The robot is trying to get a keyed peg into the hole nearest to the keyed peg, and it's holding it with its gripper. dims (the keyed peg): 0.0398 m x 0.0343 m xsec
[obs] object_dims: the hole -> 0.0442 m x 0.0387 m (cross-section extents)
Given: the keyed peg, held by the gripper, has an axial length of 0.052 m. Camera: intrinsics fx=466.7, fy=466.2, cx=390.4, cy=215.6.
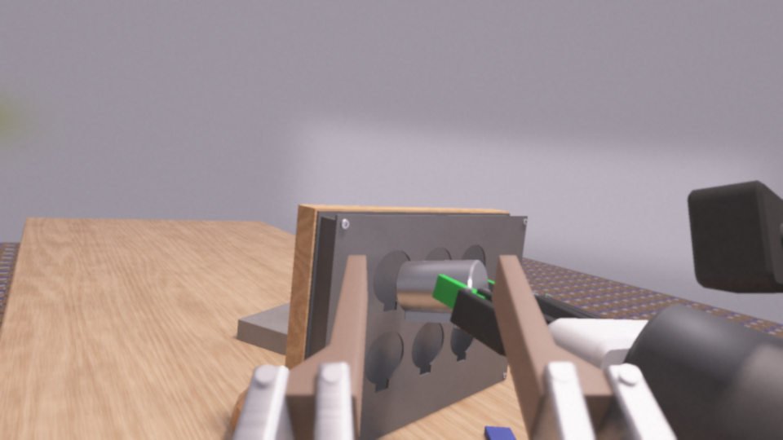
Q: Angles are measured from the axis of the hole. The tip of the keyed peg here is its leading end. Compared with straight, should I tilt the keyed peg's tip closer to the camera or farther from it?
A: Farther from the camera.
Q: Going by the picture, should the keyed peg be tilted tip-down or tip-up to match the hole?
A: tip-up
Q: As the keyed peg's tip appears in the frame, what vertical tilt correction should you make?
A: Tip tilted up
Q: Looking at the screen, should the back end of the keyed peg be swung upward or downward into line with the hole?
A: downward
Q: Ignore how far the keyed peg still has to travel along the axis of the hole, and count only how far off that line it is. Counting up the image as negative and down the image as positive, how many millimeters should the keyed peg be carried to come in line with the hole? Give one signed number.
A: -3 mm
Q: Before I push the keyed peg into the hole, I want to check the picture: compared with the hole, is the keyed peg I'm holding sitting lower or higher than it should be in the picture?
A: lower
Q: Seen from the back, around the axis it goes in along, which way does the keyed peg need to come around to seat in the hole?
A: Counterclockwise
